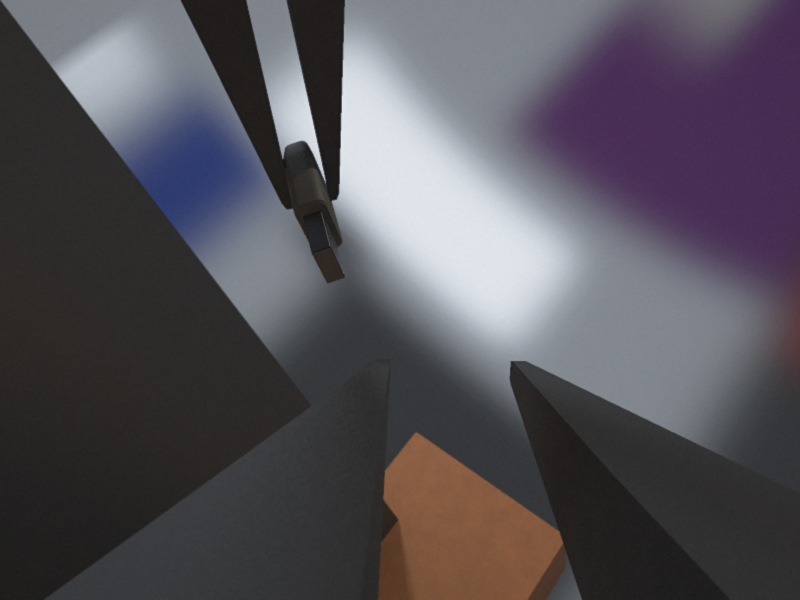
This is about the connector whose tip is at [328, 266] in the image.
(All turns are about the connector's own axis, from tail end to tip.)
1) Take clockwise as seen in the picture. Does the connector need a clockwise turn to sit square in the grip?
Yes
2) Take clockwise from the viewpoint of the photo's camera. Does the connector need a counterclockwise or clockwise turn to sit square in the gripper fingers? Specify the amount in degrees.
Clockwise, 10°
